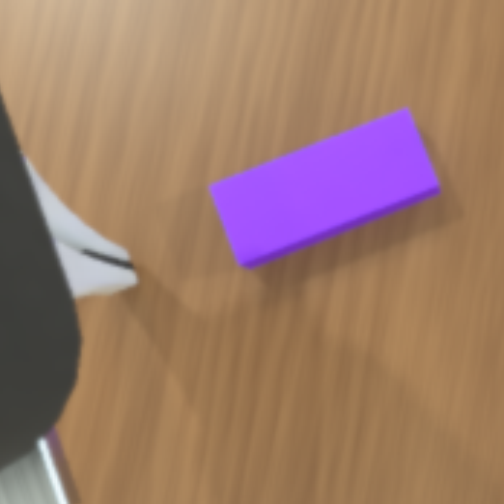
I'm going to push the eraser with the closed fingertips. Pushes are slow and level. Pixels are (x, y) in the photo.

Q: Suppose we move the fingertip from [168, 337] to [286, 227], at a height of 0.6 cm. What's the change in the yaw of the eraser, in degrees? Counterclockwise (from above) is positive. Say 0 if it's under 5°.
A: 0
